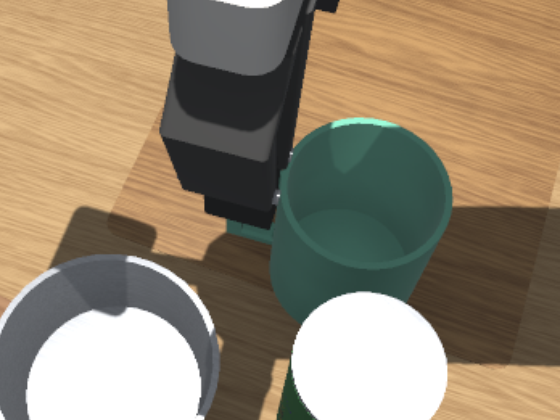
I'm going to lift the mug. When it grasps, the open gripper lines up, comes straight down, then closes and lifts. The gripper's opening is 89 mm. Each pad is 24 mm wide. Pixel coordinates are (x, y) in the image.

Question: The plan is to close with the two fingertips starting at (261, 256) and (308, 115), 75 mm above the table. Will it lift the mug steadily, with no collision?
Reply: Yes.
